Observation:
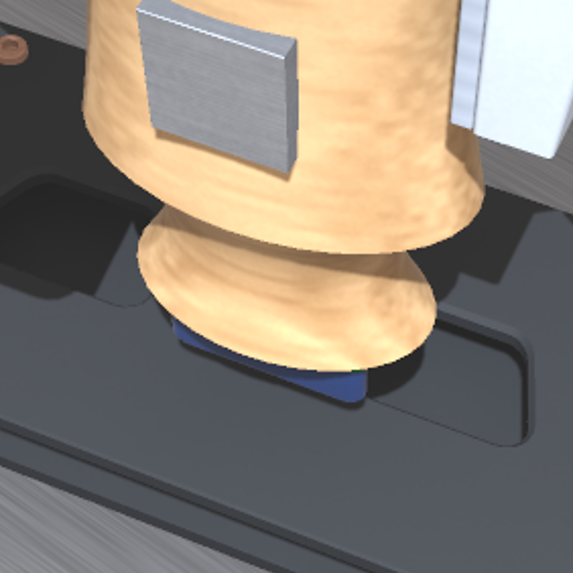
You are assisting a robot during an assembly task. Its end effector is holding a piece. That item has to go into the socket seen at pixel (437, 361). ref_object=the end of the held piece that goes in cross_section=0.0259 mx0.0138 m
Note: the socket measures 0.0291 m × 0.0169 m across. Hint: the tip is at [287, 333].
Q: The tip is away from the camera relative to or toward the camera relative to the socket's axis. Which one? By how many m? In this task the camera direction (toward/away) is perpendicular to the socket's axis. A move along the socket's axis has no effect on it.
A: Toward, 0.0021 m

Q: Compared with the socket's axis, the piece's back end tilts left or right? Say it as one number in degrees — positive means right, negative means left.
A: 0
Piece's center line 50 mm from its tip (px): [276, 22]
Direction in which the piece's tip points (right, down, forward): [-0.02, 0.49, 0.87]
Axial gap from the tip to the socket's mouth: 0.0075 m
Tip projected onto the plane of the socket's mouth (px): [288, 368]
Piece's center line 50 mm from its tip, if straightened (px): [276, 22]
